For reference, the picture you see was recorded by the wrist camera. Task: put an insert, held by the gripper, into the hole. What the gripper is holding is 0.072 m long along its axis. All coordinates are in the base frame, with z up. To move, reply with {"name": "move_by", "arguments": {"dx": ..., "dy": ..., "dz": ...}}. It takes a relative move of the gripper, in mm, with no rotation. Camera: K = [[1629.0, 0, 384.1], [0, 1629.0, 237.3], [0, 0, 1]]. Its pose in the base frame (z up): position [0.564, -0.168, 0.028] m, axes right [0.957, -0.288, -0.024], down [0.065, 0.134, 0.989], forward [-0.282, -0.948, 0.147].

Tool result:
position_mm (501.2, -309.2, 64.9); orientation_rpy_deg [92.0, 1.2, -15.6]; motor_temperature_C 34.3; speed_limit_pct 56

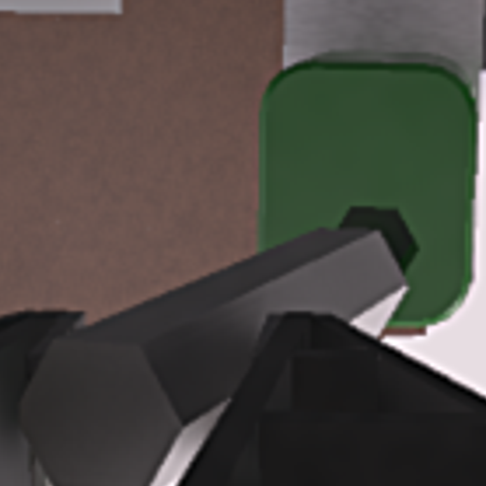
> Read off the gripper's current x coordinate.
501.2
